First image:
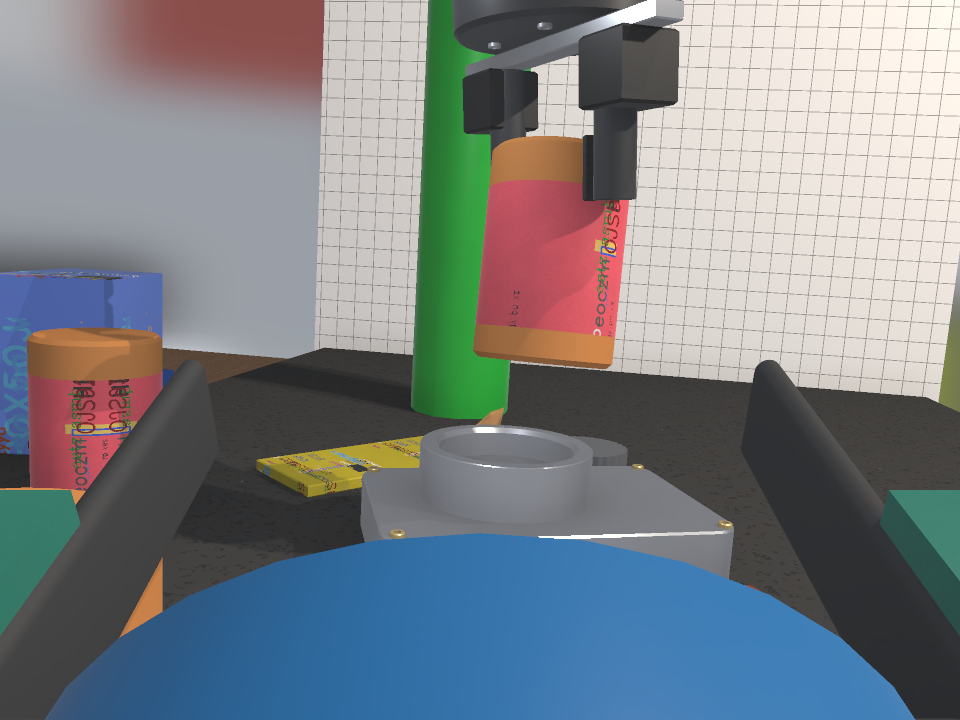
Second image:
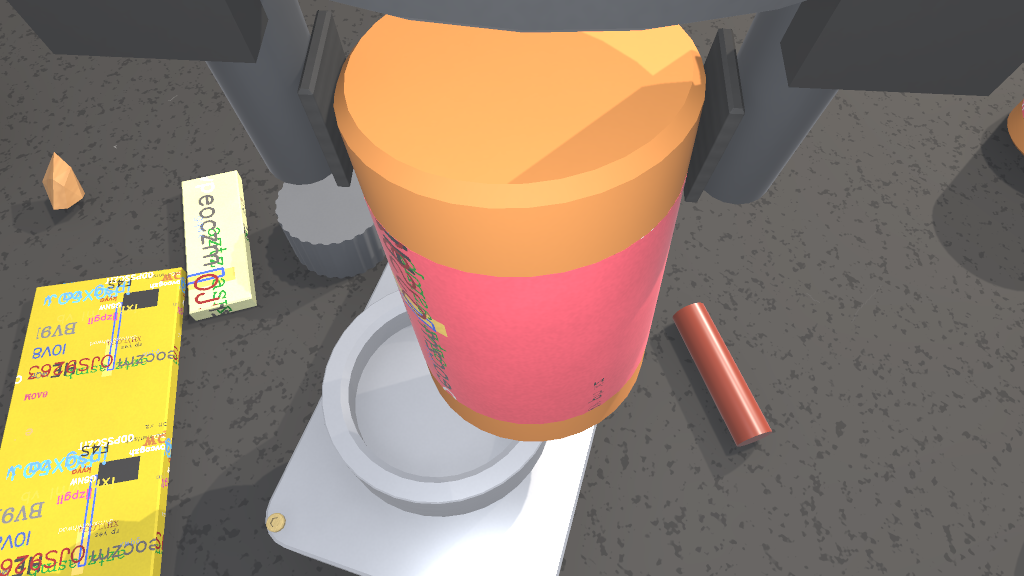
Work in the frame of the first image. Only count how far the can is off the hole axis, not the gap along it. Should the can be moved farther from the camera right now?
Yes
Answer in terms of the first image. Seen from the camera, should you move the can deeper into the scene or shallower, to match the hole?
Deeper
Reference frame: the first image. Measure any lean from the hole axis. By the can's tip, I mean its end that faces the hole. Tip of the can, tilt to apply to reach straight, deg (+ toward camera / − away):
-7°
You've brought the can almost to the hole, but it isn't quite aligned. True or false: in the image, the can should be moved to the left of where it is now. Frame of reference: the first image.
True
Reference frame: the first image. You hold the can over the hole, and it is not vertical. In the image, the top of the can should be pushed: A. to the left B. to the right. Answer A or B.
A
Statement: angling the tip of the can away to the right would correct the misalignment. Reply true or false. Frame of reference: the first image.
true
